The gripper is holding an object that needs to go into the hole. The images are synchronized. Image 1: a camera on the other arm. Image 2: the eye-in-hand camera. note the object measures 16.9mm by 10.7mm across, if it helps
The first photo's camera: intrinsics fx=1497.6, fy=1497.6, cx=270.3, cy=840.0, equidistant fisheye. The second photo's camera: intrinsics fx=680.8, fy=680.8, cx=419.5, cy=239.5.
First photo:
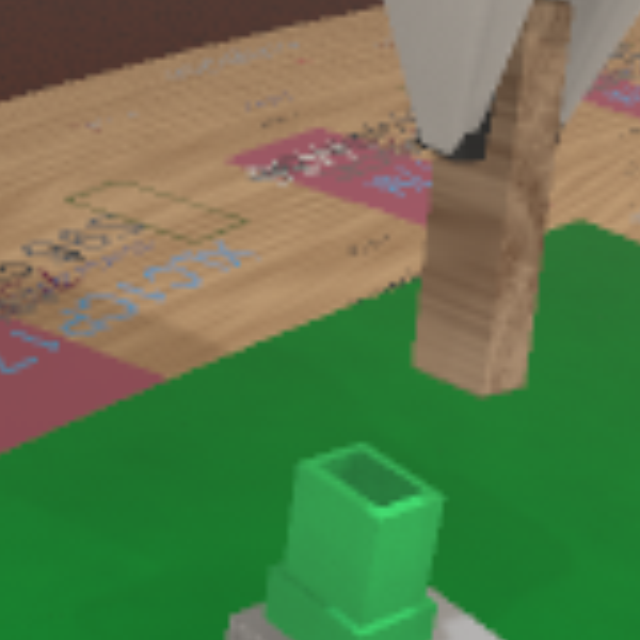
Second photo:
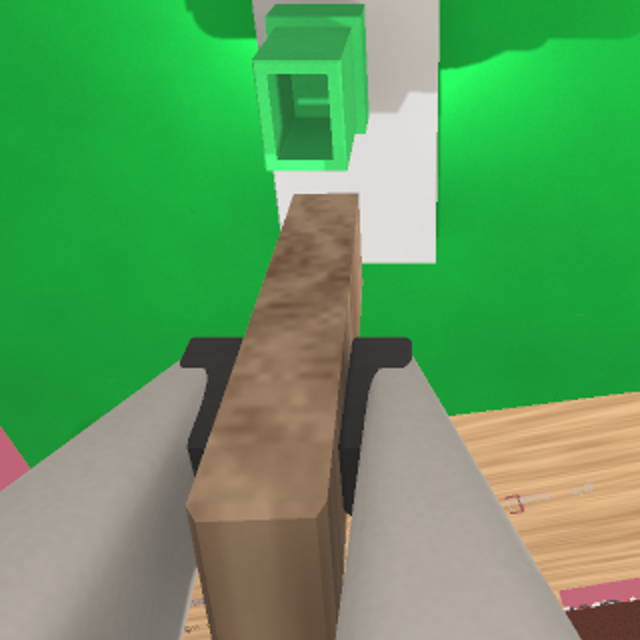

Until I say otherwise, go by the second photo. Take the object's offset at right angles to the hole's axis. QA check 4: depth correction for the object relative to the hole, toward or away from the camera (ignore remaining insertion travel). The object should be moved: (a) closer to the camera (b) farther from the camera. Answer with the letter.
a

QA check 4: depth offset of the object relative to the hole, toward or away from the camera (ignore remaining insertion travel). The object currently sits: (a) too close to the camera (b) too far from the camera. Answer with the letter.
b

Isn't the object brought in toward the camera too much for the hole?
No

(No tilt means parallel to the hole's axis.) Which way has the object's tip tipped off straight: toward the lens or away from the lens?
Away from the lens, by 7°.

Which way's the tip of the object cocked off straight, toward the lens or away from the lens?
Away

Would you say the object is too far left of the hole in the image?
No
